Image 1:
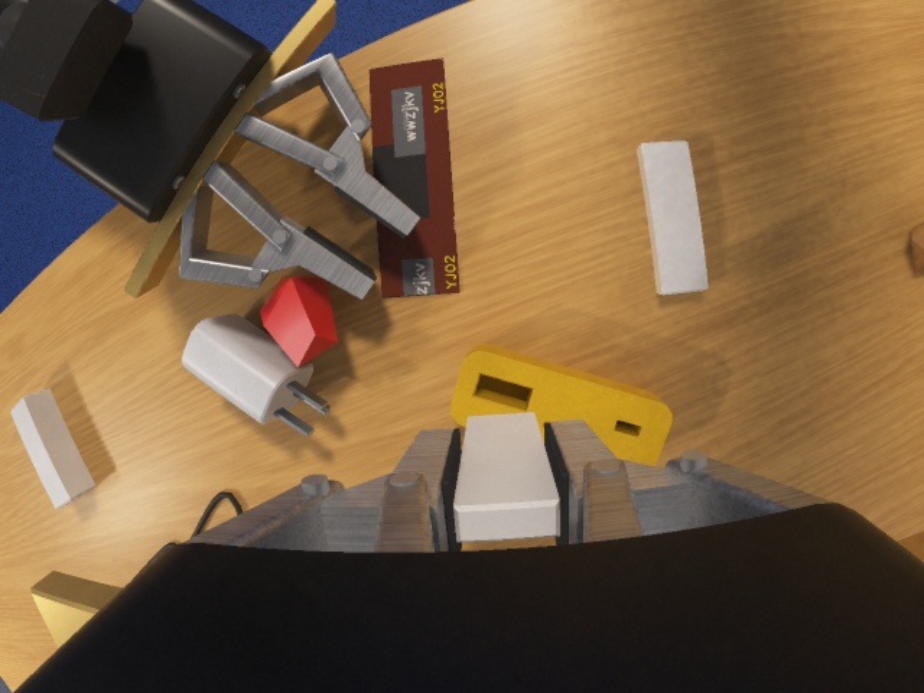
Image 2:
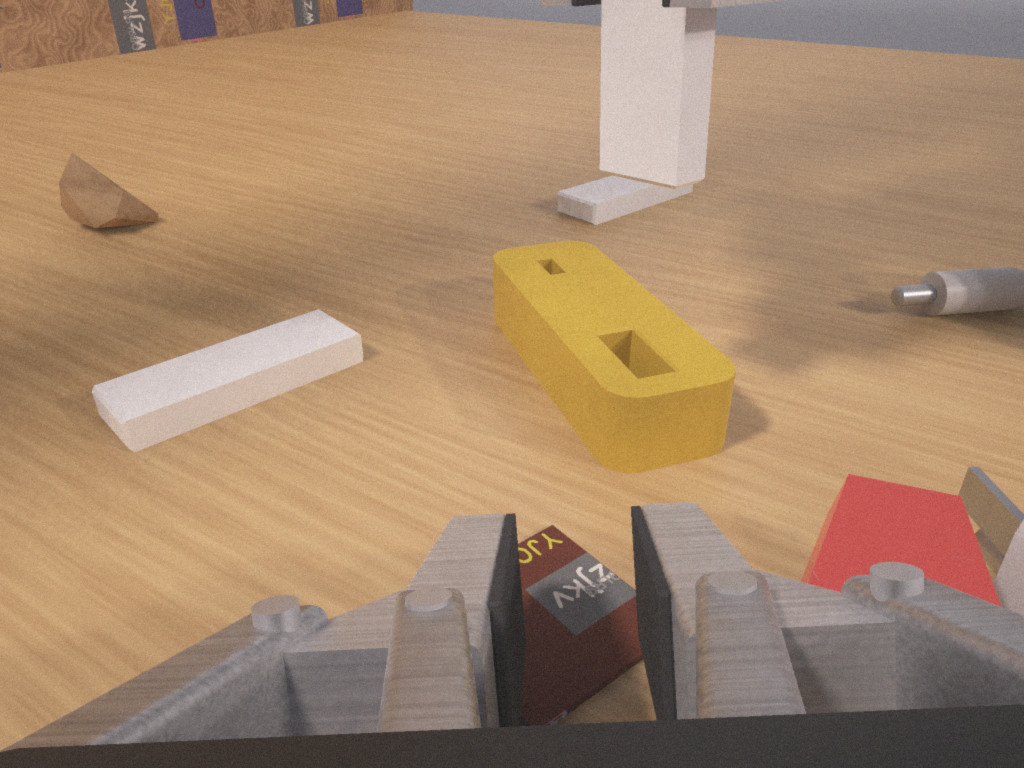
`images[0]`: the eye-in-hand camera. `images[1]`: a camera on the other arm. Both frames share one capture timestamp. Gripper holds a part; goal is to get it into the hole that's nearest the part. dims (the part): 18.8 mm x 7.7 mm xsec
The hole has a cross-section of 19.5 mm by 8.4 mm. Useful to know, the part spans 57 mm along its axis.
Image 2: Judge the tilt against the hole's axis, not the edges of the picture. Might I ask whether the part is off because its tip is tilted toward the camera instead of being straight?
Yes
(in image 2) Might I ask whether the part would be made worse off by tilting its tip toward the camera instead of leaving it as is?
Yes
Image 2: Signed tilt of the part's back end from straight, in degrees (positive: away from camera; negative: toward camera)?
+3°
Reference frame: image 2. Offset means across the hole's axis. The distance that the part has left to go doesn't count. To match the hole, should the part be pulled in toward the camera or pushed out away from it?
Pulled in
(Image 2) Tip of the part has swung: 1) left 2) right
2
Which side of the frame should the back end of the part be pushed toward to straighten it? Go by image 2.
Right
